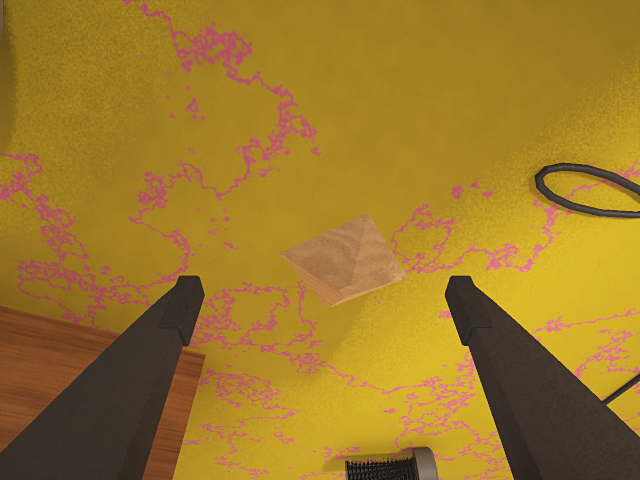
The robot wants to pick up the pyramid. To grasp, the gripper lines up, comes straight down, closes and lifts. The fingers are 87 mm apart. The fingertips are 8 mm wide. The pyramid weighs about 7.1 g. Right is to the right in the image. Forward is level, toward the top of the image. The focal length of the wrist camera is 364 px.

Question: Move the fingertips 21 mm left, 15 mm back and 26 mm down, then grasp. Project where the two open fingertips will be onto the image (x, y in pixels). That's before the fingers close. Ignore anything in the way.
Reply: (175, 266) and (374, 266)

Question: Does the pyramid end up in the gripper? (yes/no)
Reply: no

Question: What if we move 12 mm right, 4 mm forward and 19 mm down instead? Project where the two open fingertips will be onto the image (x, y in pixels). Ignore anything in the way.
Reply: (242, 243) and (464, 243)

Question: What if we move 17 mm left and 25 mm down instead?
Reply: (175, 240) and (387, 240)

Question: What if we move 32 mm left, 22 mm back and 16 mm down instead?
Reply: (147, 294) and (350, 294)

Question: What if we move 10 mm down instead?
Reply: (209, 265) and (439, 265)

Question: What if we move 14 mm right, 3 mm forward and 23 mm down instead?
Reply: (250, 238) and (467, 238)
